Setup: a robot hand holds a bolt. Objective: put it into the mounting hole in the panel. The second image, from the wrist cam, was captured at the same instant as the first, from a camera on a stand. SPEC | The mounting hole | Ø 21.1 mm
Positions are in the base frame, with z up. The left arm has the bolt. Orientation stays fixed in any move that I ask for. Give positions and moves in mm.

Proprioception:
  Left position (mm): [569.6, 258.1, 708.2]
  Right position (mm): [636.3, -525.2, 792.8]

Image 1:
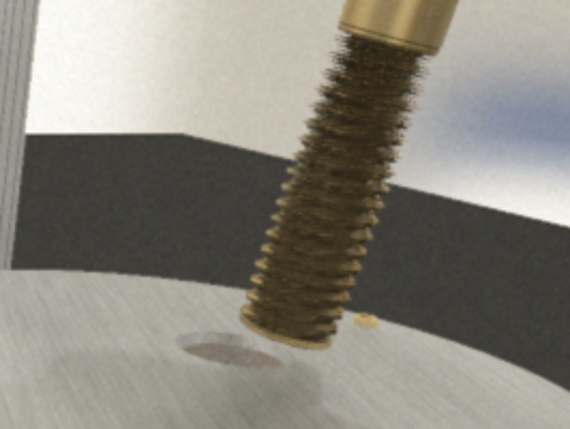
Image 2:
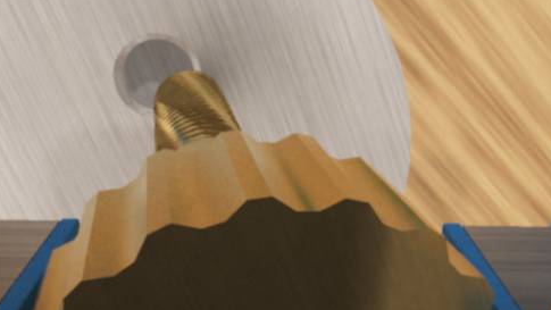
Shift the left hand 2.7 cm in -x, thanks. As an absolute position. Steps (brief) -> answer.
Now at [569.6, 258.1, 708.2]
Move by [-27.0, 0.0, 0.0]
x: 569.6 - 27.0 = 542.6
y: 258.1 + 0.0 = 258.1
z: 708.2 + 0.0 = 708.2
Answer: [542.6, 258.1, 708.2]
